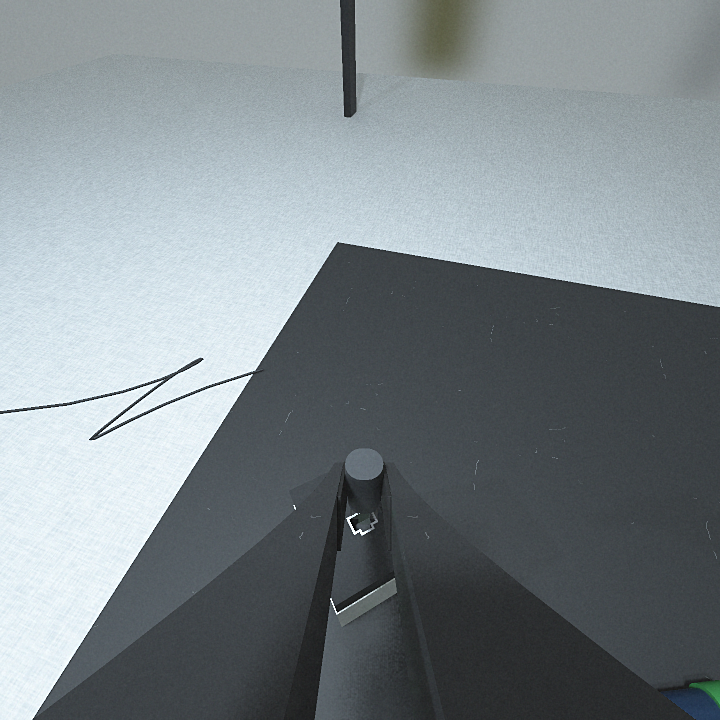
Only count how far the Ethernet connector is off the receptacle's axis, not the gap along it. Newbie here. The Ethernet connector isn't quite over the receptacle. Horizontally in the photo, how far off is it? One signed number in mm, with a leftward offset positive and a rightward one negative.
-1.0 mm
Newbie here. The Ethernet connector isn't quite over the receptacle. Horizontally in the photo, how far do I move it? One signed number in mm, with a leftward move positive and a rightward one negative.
+1.0 mm
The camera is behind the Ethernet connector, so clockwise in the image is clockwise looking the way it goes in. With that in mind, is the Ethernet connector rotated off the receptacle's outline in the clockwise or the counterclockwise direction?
It's rotated off in the clockwise direction.
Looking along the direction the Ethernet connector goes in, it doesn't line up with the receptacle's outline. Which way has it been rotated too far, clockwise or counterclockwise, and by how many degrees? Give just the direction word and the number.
clockwise 28
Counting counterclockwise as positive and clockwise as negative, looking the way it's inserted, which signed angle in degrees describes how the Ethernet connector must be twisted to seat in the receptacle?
28°
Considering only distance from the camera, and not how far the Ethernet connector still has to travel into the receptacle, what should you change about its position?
Move it farther from the camera
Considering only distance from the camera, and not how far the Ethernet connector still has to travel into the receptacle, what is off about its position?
It is too close to the camera
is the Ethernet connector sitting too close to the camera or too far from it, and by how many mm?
too close to the camera, 8.0 mm
